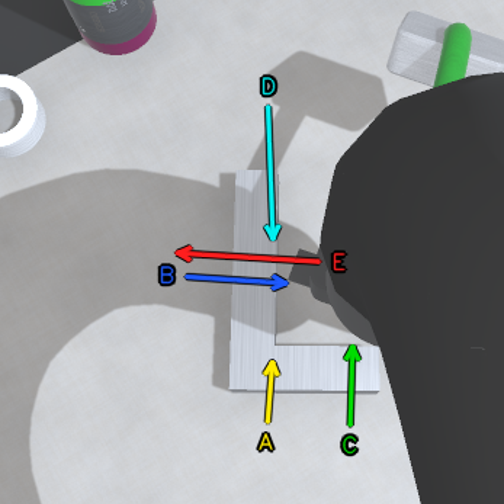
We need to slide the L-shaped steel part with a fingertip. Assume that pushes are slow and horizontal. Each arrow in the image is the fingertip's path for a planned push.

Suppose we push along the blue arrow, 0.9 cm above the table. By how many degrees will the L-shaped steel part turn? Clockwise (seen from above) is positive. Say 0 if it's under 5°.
21
